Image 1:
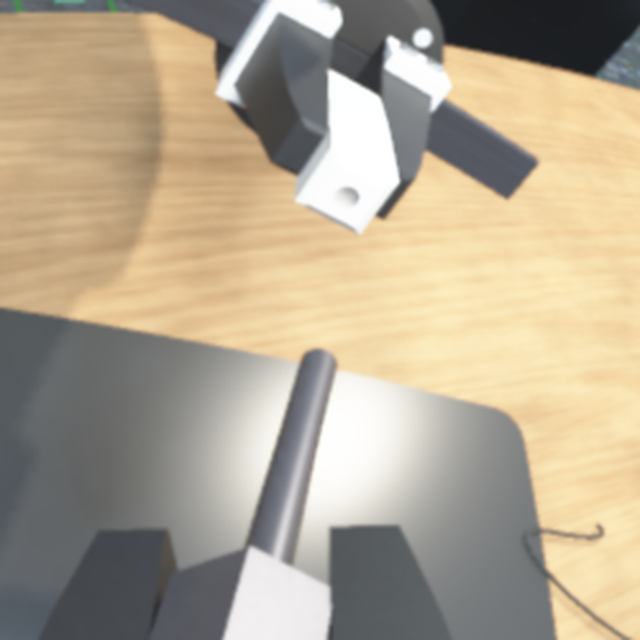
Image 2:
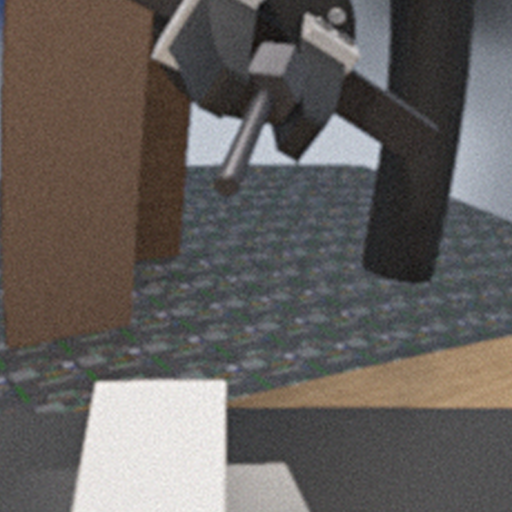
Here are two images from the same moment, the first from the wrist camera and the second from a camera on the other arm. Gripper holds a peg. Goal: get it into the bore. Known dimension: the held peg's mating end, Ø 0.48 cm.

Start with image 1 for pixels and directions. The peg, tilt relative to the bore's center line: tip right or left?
right
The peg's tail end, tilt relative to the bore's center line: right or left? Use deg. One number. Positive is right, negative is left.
-8
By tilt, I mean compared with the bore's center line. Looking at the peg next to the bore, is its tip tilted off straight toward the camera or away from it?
Its tip is tilted off away from the camera.
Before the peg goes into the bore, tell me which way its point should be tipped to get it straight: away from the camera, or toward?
Toward
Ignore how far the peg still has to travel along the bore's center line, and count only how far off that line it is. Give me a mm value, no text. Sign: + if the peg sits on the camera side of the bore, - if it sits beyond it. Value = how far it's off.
4.7
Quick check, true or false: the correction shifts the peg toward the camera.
False
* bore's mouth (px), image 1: (346, 197)
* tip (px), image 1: (319, 363)
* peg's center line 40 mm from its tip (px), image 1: (260, 589)
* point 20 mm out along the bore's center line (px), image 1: (350, 250)
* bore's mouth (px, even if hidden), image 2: (164, 413)
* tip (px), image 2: (226, 186)
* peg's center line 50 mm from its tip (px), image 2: (269, 87)
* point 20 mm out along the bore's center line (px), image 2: (174, 311)
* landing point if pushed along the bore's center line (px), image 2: (222, 406)
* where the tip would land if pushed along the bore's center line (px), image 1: (317, 176)
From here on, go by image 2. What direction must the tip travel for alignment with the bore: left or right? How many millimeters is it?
left, 6.7 mm
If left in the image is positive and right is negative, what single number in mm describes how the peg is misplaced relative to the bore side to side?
-6.7 mm
